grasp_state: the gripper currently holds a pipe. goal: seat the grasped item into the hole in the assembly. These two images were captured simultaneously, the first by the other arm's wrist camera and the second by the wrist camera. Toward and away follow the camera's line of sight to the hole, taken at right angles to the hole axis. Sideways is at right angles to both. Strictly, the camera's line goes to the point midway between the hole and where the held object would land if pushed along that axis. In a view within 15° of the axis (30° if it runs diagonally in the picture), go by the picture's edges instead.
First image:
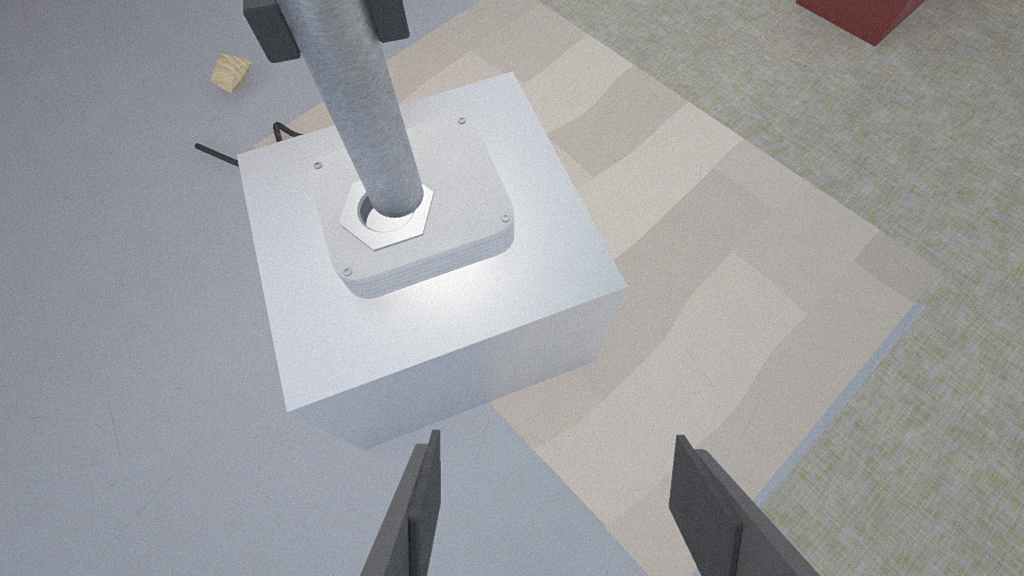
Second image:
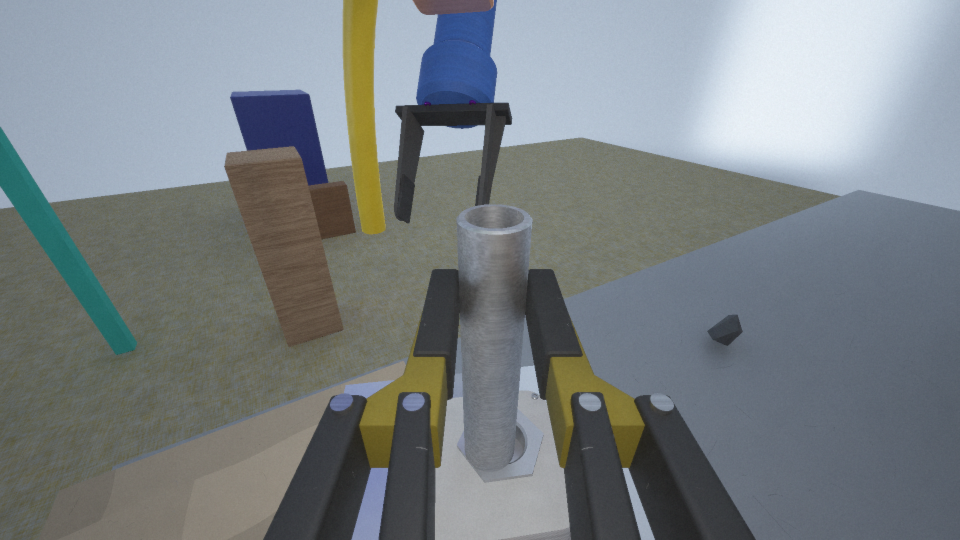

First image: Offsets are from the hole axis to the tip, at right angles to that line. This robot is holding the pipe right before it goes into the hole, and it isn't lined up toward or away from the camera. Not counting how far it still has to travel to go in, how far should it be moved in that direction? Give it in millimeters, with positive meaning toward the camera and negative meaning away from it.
+3.6 mm

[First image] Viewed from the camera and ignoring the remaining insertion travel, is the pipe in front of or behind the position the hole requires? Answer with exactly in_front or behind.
behind

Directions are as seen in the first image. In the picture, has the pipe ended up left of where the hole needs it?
No

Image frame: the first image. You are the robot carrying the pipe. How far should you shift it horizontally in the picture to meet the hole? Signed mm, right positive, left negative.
-6.5 mm
